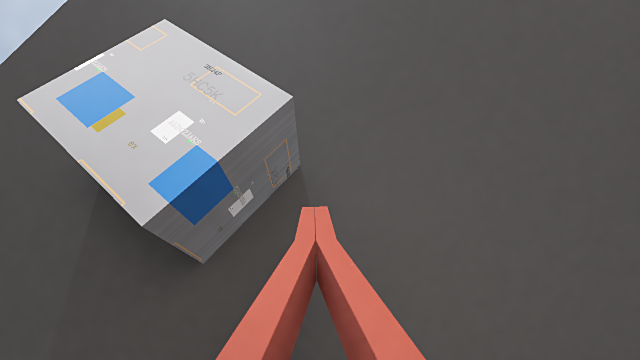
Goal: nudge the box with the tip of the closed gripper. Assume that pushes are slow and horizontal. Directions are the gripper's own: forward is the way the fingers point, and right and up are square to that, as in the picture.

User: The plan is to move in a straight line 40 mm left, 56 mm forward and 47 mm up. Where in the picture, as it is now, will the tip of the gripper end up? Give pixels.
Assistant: (245, 111)

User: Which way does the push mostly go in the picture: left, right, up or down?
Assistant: up

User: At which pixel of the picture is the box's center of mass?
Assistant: (183, 138)

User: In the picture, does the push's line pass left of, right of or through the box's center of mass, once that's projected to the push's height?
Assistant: Right of it

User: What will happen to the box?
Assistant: It slides, and turns counterclockwise by about 15° (seen from above).

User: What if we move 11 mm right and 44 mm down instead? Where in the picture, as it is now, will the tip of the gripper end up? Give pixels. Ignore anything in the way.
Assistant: (338, 295)

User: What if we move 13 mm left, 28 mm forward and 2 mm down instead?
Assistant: (292, 204)

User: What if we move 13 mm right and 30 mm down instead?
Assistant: (342, 274)

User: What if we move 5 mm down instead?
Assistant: (315, 234)

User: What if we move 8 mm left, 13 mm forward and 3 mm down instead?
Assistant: (300, 217)

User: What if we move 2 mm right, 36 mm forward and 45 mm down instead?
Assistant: (319, 256)

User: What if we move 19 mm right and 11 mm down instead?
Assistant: (354, 242)

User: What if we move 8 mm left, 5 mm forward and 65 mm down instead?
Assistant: (303, 318)
